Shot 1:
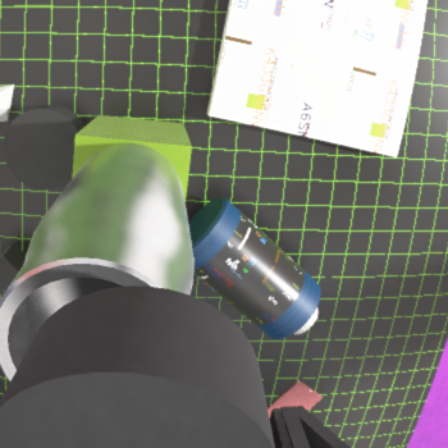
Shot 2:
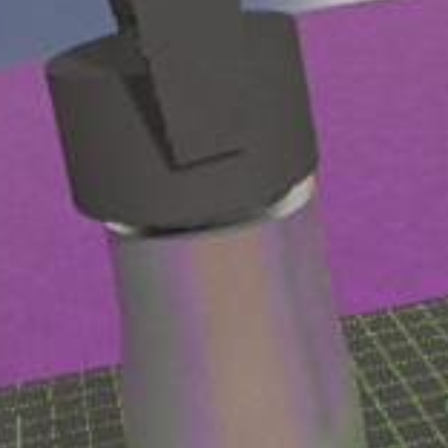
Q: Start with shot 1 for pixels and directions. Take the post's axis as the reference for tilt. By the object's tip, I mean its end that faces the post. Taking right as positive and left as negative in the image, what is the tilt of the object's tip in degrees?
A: 2°
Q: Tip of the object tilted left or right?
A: Right
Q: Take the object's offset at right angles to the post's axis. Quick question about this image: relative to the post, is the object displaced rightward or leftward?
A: It's displaced rightward.
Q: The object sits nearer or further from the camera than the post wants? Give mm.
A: Further, 2.2 mm.
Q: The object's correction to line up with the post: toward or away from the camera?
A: Toward
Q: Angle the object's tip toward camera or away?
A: away
